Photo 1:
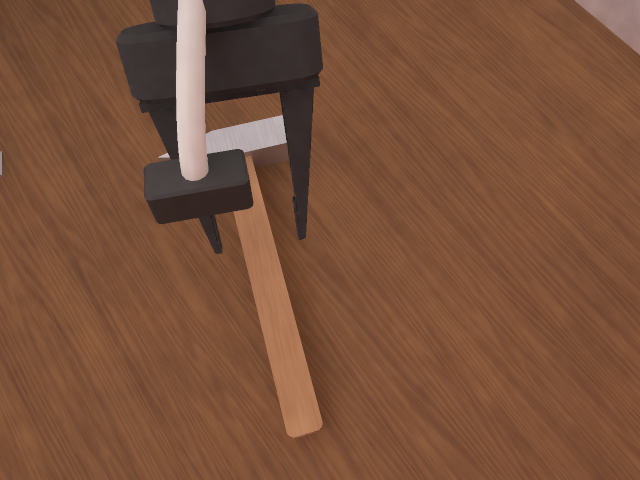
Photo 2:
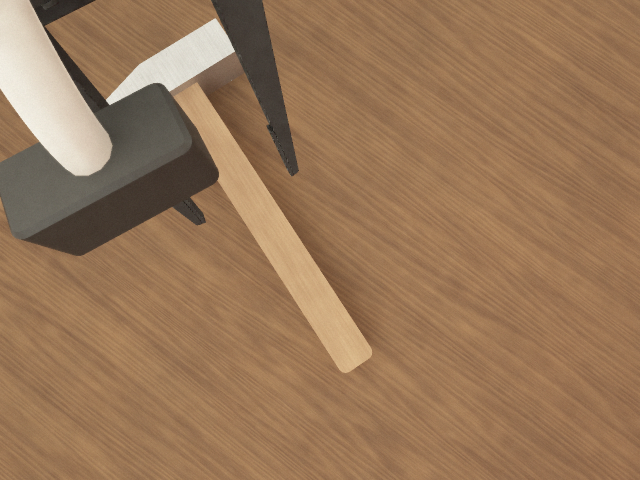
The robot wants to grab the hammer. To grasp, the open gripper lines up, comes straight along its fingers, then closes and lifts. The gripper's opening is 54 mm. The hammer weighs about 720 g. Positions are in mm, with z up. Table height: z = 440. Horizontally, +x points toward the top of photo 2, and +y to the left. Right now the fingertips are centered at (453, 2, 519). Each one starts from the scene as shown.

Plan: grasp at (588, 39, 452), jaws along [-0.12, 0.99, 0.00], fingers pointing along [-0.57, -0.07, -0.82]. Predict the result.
It slips out as the fingers close.

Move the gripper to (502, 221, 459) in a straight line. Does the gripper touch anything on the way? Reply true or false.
false
